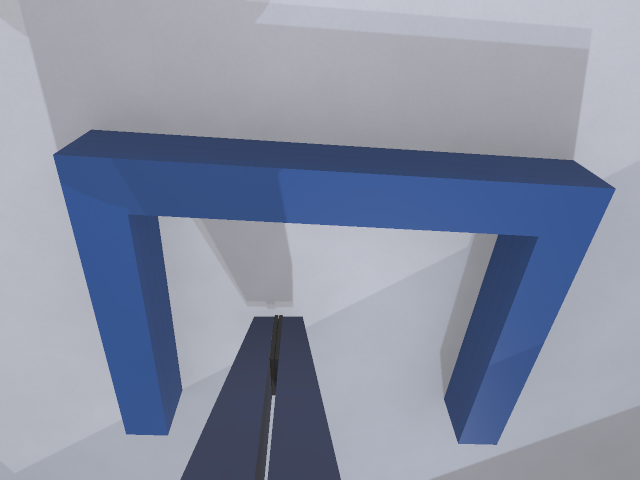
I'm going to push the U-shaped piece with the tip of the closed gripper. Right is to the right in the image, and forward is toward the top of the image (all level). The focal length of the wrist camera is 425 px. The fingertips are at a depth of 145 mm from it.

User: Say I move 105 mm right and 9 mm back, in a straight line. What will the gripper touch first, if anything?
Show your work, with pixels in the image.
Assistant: Path of the gripper's tip: [279, 333] to [577, 347]
Height above the table: 8 mm to 8 mm
After 60 mm, a finger hits the U-shaped piece at [482, 385].
Answer: The U-shaped piece
